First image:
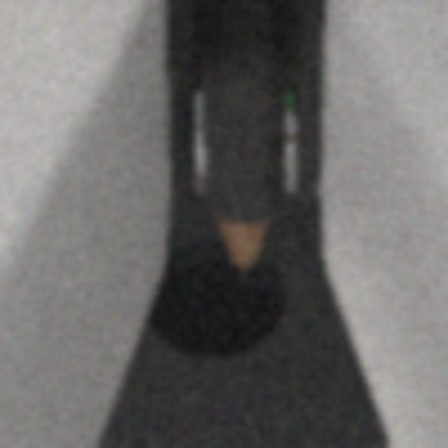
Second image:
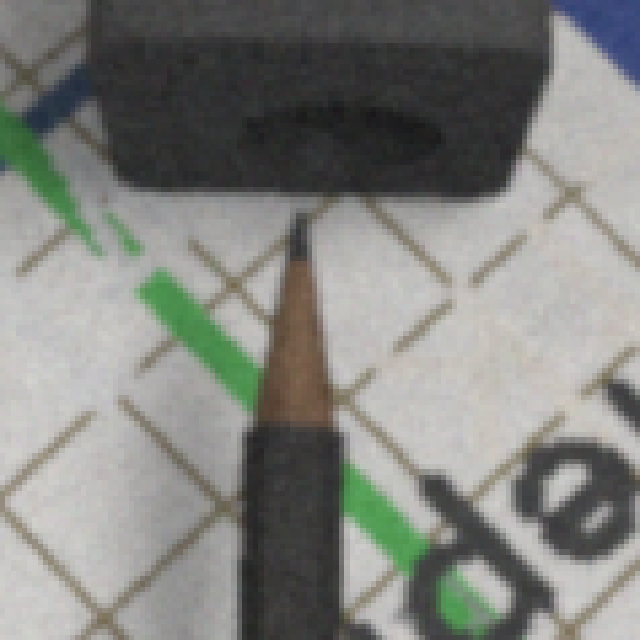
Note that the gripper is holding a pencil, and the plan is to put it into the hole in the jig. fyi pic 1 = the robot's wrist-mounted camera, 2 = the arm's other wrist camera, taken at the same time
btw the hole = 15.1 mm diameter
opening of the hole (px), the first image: (214, 297)
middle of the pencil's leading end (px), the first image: (244, 275)
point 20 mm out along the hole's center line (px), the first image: (211, 205)
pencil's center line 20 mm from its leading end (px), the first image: (245, 177)
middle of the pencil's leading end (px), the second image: (300, 211)
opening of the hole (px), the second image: (344, 139)
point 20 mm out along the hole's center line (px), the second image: (338, 391)
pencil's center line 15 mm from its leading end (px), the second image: (294, 404)
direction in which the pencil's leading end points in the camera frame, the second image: [0.01, -0.99, 0.10]
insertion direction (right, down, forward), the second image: [0.02, -0.99, 0.10]
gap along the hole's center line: 6.2 mm
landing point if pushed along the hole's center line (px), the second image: (302, 135)
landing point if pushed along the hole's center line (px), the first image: (244, 302)
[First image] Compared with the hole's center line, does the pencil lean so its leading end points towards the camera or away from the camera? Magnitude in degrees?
0.0 degrees
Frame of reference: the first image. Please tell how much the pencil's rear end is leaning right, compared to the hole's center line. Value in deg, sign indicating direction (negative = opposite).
-0.1
